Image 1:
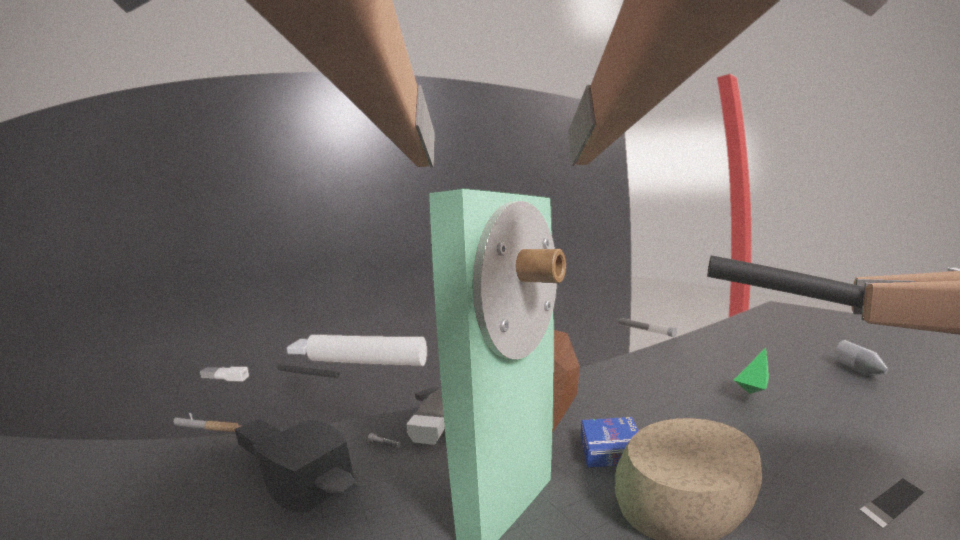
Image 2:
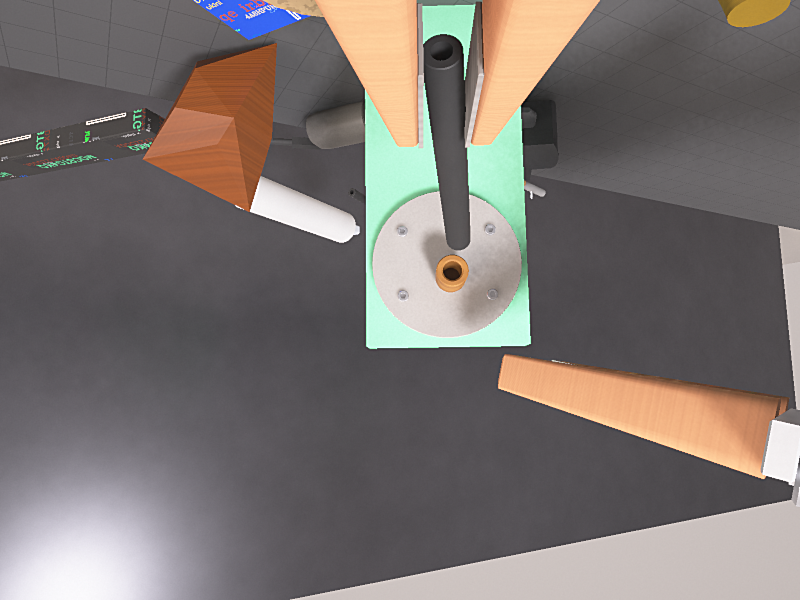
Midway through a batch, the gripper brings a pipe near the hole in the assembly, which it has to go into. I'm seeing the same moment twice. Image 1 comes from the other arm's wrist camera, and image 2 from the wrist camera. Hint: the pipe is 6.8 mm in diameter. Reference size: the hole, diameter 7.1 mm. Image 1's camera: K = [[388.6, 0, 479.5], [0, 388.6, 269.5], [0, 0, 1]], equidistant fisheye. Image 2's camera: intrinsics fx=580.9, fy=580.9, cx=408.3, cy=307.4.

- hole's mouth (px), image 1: (559, 266)
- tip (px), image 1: (709, 266)
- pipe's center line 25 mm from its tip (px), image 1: (782, 280)
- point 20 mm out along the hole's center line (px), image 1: (615, 267)
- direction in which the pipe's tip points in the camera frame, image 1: [-0.87, -0.17, 0.46]
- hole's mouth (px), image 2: (452, 270)
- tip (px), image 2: (458, 239)
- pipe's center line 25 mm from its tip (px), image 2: (454, 197)
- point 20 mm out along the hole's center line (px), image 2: (455, 258)
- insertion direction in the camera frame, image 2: [0.02, 0.13, 0.99]
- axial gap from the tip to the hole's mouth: 51 mm
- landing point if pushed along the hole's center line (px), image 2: (449, 272)
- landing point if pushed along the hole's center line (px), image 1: (561, 263)
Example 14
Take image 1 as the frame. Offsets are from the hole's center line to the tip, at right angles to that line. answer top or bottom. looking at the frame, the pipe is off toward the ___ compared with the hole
top
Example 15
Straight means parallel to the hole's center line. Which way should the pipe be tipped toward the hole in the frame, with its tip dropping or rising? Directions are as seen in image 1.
dropping
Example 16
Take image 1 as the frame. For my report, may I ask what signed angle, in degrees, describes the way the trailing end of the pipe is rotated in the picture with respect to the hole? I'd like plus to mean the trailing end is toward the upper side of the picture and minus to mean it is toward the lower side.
-8.7°
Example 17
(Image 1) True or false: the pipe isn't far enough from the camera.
False
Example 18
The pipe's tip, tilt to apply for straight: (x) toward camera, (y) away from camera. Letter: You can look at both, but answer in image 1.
y
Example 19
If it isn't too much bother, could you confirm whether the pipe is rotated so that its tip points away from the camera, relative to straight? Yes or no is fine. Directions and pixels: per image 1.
No
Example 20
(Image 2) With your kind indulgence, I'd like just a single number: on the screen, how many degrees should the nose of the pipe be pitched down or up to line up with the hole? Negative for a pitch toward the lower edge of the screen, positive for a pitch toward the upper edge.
+9.3°
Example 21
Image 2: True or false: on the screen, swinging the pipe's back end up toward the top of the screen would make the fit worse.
True
